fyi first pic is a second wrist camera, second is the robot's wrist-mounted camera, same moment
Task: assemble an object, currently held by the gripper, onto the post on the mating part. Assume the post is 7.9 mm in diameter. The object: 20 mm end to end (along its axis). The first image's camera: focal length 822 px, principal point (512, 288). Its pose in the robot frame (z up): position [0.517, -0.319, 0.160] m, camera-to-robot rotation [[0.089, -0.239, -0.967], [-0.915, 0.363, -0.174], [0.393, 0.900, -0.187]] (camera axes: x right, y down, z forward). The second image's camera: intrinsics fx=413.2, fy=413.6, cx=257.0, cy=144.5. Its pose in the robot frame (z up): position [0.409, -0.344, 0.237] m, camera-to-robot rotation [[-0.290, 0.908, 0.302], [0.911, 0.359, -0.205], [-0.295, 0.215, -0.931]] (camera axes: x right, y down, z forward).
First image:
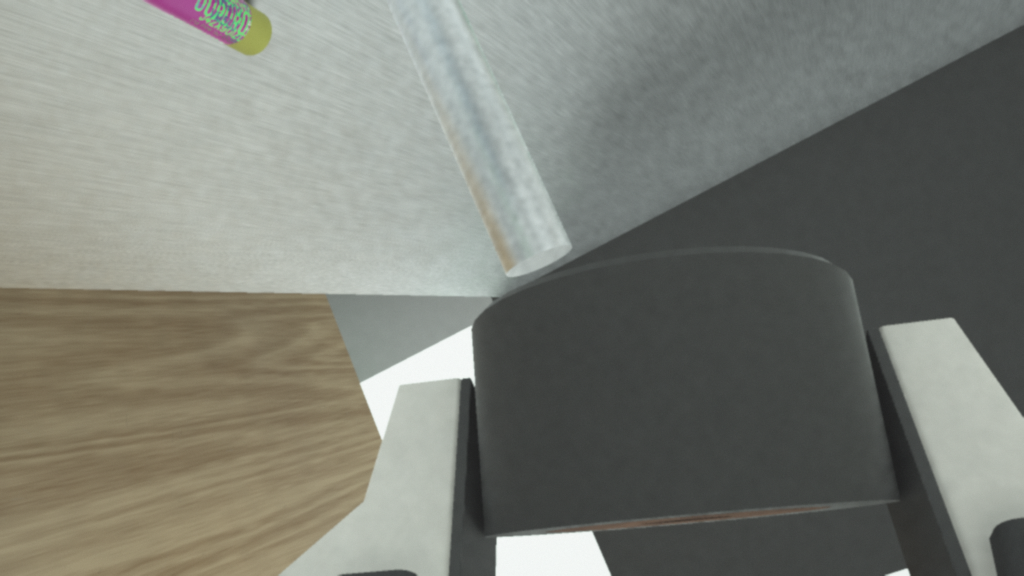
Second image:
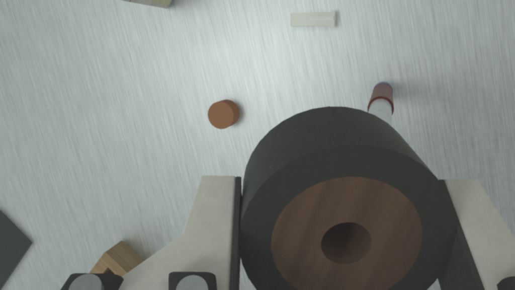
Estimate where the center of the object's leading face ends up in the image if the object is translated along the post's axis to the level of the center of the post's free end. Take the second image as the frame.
(334, 172)

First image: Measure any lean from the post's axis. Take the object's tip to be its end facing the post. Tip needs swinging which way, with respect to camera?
Toward the camera.

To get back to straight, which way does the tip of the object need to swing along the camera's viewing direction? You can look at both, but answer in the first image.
Toward the camera

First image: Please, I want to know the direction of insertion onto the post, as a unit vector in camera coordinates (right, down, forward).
[-0.39, -0.90, 0.19]

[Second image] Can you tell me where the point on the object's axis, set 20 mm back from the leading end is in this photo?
(346, 243)

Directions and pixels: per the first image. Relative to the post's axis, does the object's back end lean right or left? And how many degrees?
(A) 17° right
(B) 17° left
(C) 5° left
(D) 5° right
B

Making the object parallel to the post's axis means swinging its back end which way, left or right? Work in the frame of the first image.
right

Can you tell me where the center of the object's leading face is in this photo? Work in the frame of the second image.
(328, 186)

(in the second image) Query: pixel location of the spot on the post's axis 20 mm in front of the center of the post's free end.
(372, 172)

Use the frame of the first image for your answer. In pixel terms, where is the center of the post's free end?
(539, 261)

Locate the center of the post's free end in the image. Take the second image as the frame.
(375, 147)

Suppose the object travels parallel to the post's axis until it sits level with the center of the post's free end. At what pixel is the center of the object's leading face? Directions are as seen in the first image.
(609, 213)

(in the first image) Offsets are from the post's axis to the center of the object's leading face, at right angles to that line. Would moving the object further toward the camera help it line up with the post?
No

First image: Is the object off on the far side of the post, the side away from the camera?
No

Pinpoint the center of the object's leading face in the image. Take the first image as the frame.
(655, 310)

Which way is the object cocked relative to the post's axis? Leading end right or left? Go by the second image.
left
